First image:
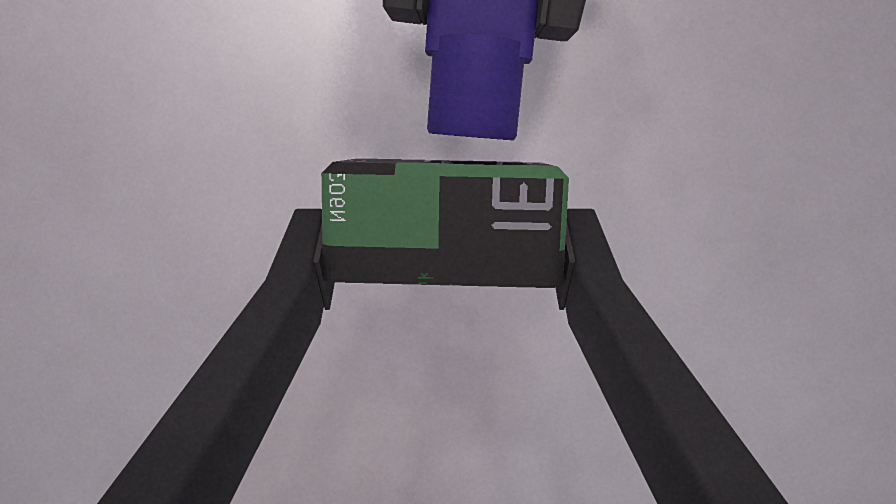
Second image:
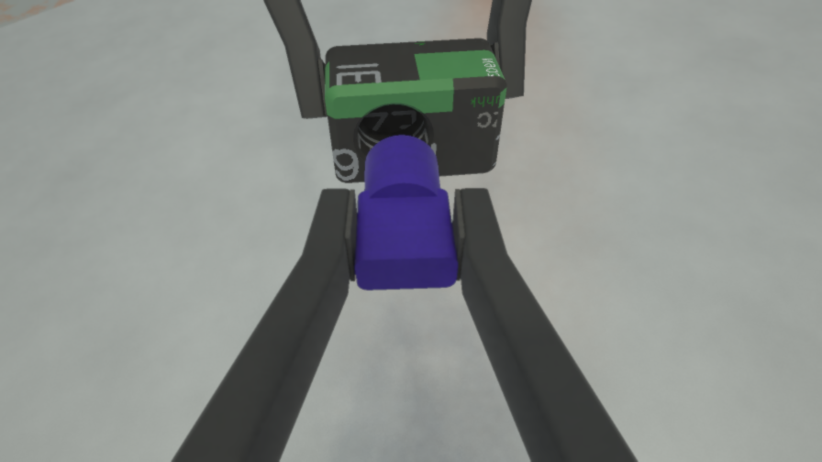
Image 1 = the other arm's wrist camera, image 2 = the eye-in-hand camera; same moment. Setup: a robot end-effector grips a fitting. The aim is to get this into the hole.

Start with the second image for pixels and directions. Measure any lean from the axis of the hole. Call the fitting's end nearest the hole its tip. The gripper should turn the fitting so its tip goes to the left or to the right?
So the tip goes to the left.

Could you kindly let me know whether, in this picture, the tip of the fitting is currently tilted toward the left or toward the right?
The tip is tilted toward the right.

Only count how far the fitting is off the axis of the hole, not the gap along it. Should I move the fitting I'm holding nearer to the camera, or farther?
I should move it nearer.

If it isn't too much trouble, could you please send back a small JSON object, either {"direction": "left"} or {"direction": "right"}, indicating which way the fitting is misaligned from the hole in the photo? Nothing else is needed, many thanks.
{"direction": "right"}

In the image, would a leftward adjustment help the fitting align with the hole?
Yes
